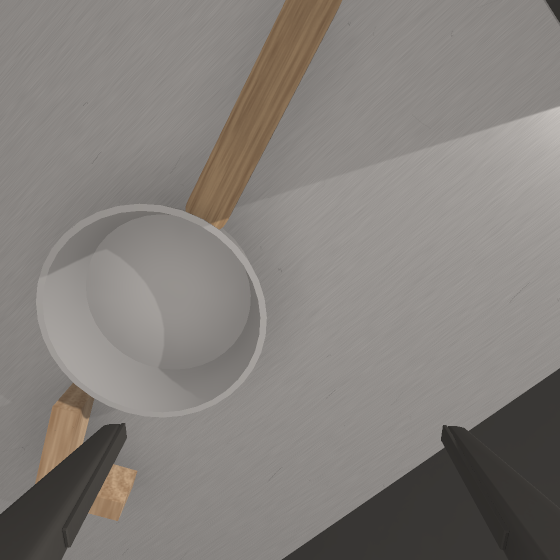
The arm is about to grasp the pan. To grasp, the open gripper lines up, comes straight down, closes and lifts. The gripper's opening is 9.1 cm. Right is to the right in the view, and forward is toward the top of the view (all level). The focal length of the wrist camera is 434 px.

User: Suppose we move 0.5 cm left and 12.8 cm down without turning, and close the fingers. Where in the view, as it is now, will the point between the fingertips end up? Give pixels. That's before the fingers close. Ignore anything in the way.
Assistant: (273, 289)

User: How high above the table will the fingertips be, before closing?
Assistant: 2.3 cm

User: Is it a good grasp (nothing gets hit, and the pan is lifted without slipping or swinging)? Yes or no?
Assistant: No

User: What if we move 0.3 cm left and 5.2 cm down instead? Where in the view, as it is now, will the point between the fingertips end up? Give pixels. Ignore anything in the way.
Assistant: (275, 349)

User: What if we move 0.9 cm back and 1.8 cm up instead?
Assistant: (284, 505)

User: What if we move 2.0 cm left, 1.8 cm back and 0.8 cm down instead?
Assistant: (219, 464)

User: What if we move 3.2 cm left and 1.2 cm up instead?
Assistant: (163, 459)

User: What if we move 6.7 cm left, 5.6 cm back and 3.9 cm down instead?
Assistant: (121, 486)

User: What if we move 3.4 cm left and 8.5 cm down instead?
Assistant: (211, 318)

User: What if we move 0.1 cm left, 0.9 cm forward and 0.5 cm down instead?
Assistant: (282, 394)

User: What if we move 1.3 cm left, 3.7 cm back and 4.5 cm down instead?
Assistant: (251, 437)
